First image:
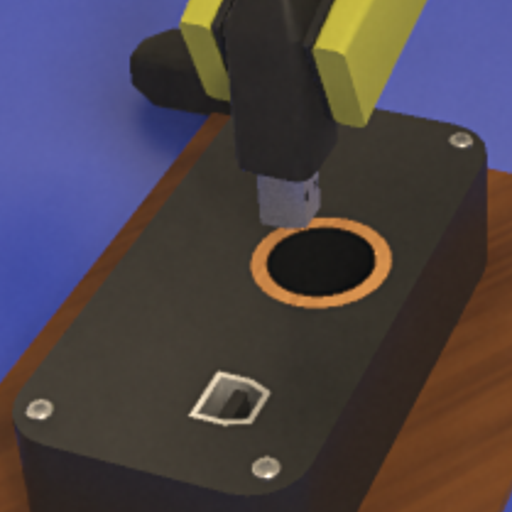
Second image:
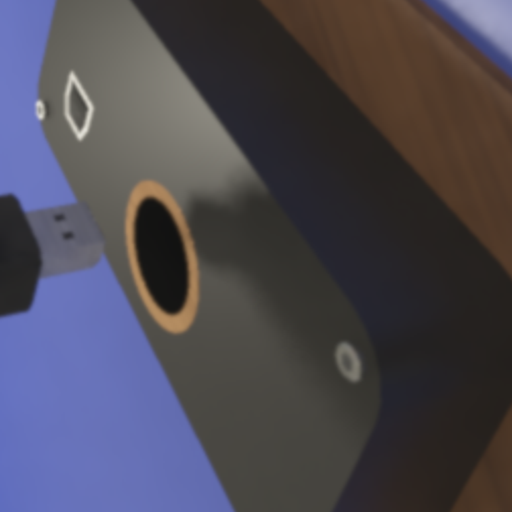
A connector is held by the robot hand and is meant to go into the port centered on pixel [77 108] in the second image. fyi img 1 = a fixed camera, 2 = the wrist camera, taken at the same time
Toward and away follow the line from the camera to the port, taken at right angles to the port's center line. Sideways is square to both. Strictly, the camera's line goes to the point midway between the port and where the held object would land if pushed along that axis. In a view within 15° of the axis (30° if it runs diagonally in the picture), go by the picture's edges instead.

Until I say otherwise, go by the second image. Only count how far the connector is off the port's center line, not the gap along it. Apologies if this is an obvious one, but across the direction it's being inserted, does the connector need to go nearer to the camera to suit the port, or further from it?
further

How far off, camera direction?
22.8 mm too close to the camera.

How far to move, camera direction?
22.8 mm away from the camera.

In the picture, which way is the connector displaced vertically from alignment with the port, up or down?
Down

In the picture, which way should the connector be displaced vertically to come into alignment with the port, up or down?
Up
